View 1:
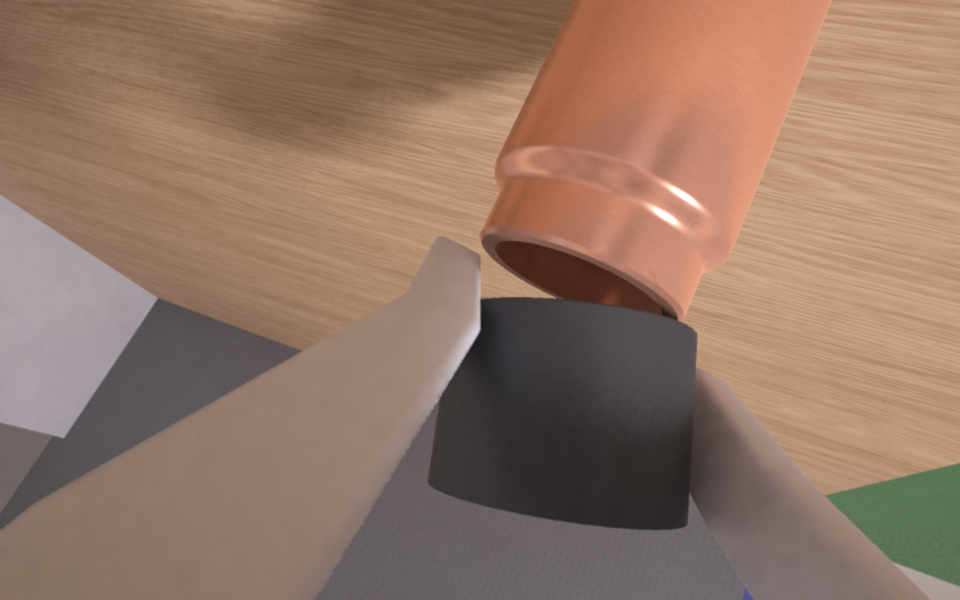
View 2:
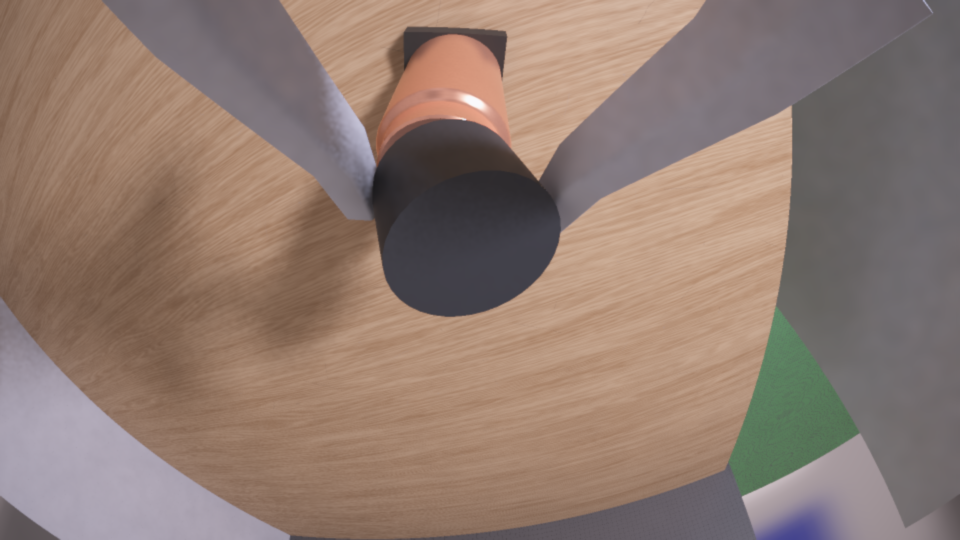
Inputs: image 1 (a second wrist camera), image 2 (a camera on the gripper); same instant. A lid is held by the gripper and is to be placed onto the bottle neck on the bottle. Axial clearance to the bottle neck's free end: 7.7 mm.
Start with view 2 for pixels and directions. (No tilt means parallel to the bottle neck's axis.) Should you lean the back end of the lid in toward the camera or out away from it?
away
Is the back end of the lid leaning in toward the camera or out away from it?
toward
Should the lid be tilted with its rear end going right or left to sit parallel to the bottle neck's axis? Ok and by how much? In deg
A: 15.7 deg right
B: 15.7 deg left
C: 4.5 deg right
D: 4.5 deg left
B
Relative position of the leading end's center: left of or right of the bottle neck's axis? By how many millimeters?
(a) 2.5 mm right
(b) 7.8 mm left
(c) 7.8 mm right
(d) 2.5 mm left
a
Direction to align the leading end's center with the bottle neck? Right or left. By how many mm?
left, 2.5 mm
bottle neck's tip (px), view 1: (575, 283)
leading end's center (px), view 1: (570, 325)
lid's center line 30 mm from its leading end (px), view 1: (553, 490)
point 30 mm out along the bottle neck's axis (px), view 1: (510, 430)
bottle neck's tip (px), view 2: (439, 173)
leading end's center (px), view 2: (446, 188)
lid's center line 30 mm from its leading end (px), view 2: (474, 250)
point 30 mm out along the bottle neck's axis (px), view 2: (432, 239)
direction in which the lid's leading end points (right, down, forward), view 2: [-0.29, -0.66, 0.69]
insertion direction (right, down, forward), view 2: [-0.01, -0.75, 0.66]
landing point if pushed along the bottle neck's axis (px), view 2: (447, 173)
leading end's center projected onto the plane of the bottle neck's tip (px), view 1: (586, 289)
